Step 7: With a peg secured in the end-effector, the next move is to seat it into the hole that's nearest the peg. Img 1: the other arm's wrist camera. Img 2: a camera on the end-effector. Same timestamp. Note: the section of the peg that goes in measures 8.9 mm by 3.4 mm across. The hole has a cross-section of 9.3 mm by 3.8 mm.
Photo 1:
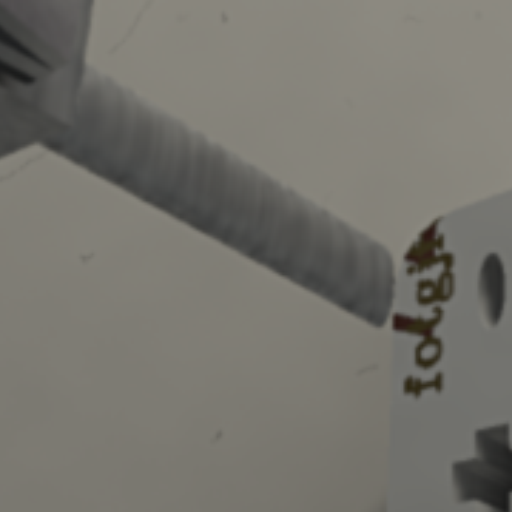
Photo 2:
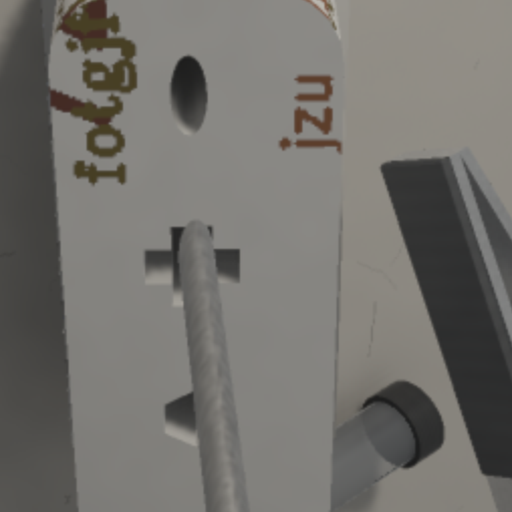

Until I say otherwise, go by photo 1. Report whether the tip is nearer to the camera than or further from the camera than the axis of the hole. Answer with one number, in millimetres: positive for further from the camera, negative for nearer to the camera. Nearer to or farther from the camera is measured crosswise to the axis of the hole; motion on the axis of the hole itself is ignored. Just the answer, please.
-5
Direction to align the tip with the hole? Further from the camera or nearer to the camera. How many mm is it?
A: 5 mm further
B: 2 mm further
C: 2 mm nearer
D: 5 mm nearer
A
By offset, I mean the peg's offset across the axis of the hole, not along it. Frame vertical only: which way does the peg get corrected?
Toward the top
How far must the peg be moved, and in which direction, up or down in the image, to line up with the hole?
5 mm up
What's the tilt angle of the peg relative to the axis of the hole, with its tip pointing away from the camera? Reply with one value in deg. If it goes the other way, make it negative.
4
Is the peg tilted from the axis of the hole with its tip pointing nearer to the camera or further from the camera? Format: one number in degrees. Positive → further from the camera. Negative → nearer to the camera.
4
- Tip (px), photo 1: (382, 287)
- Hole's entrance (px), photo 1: (491, 290)
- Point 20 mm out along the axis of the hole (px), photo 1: (375, 221)
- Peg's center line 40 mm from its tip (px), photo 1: (81, 112)
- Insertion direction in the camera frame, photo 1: [0.64, 0.40, 0.65]
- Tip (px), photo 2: (196, 256)
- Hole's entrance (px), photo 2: (188, 95)
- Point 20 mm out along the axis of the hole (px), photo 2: (189, 197)
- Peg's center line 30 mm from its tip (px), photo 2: (221, 460)
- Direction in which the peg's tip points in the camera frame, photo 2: [-0.09, -0.58, 0.81]
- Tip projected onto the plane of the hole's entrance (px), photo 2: (195, 156)
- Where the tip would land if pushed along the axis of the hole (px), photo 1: (495, 349)
